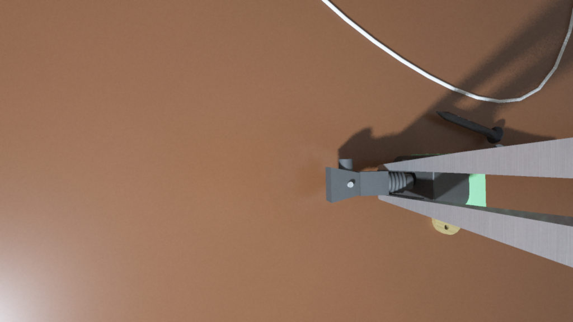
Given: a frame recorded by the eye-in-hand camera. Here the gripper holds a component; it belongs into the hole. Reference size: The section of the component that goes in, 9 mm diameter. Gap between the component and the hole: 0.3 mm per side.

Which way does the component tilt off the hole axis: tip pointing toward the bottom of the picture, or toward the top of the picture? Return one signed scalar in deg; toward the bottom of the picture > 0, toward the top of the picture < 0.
1

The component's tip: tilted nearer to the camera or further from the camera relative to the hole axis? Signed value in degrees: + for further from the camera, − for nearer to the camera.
-12

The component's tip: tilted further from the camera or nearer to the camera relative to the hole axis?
Nearer

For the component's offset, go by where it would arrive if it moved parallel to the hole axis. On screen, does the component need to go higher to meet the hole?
Yes

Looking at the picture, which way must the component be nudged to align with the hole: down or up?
Up
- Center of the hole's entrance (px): [410, 178]
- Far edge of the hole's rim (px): [405, 178]
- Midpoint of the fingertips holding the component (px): [381, 181]
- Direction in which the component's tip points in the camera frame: [0.99, -0.03, 0.10]
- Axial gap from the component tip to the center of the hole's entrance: 1.0 mm
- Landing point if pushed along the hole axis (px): [411, 181]
